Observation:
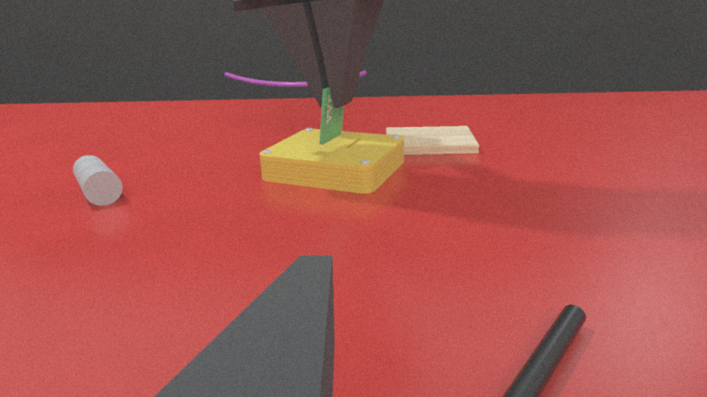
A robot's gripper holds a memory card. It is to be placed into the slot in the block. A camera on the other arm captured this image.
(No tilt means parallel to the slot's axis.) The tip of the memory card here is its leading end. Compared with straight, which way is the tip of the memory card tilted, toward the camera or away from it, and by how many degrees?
Away from the camera, 3°

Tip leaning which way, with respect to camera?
Away from the camera.

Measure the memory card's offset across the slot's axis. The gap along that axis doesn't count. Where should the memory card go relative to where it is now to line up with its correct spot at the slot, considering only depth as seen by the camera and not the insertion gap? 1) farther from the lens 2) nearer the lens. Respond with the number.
1

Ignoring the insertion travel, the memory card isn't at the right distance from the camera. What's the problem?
It's too close to the camera.

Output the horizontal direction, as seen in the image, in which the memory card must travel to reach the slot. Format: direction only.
right

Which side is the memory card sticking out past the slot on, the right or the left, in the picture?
left

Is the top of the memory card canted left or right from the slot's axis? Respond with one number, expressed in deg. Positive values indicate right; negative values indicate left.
7

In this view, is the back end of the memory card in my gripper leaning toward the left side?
No

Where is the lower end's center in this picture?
(330, 139)

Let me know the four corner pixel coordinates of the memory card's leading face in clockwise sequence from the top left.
(319, 144), (338, 134), (341, 134), (322, 145)

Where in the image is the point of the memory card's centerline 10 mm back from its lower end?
(331, 123)

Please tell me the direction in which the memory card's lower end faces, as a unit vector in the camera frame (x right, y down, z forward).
[-0.09, 0.90, 0.43]

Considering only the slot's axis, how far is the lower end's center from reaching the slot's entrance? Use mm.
12.0 mm

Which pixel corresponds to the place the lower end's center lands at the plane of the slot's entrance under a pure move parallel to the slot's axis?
(331, 158)

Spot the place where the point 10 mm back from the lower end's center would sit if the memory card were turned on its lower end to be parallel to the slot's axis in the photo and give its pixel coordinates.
(329, 122)
